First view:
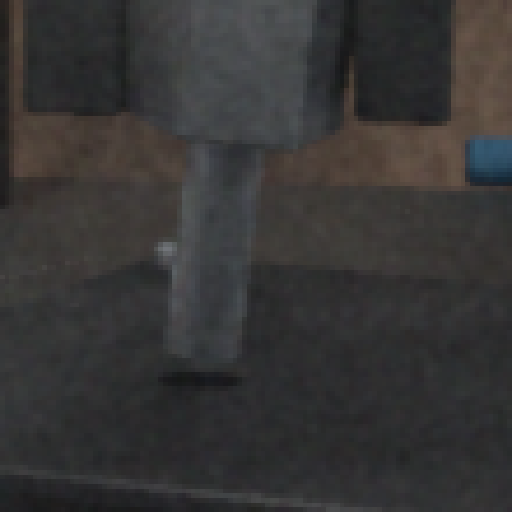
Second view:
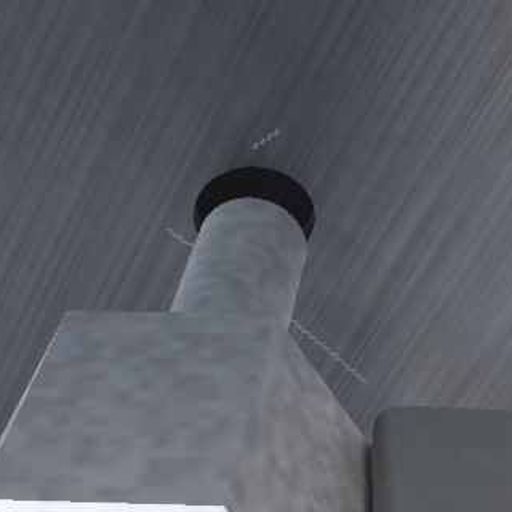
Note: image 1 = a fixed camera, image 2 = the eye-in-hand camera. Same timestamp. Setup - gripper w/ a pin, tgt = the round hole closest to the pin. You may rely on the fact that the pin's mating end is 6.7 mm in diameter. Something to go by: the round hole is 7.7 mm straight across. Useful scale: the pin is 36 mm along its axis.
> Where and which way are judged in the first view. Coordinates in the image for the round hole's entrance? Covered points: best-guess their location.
(201,380)
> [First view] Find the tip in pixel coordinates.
(201,349)
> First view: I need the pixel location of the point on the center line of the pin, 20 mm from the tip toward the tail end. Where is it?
(228,133)
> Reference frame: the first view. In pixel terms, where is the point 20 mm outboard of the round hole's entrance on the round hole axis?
(201,157)
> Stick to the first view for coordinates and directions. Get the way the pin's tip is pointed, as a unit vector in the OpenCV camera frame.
[-0.16, 0.91, 0.38]
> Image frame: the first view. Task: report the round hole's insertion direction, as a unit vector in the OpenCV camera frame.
[-0.03, 0.96, 0.27]
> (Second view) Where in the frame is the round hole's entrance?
(254,217)
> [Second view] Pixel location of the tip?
(252,246)
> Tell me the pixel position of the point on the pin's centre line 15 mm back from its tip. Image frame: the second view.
(209,386)
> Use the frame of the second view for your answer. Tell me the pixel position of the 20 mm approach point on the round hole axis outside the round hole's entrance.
(239,445)
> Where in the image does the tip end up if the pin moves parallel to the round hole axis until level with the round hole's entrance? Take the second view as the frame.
(254,218)
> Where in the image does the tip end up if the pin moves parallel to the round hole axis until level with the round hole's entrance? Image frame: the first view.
(201,379)
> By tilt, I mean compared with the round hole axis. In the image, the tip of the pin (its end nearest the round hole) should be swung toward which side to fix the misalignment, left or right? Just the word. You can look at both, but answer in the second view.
left
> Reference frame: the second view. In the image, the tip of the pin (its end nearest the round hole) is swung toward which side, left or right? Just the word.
right
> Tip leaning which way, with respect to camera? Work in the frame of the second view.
Away from the camera.
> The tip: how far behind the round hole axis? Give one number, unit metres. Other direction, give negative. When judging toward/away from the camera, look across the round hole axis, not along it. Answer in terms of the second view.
0.000
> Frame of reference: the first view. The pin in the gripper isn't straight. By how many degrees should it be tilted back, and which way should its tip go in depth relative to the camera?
8°, tip toward the camera
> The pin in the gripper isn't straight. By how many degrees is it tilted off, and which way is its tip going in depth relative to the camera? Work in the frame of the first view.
8°, tip away from the camera
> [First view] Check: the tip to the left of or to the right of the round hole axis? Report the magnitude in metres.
0.000 m
